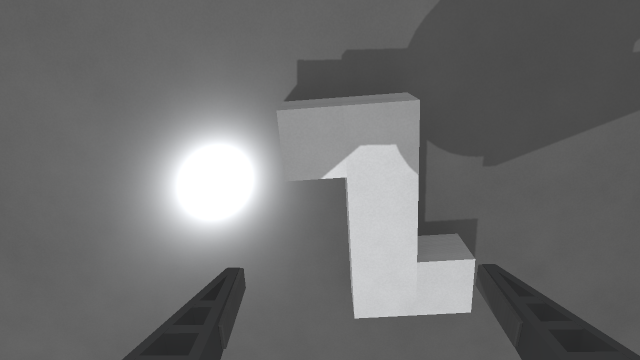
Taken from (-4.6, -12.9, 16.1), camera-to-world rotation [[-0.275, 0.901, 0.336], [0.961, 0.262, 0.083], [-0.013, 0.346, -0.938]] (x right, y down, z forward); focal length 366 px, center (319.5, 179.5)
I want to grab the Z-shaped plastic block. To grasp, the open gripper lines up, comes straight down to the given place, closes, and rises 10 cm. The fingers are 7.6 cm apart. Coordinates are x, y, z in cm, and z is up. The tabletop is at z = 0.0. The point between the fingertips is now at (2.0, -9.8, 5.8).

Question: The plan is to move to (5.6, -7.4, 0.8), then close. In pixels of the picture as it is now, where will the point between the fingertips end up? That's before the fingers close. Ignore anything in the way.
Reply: (374, 286)

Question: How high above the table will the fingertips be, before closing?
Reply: 0.8 cm

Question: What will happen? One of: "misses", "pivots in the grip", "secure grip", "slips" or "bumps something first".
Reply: bumps something first

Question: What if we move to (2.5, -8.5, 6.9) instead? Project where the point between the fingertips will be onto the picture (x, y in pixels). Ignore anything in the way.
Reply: (396, 321)

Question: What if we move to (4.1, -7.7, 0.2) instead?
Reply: (376, 254)

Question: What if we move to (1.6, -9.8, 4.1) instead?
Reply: (358, 240)

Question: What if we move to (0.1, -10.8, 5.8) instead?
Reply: (347, 218)

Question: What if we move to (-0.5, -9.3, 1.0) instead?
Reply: (378, 165)

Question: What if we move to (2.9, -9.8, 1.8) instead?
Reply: (345, 239)
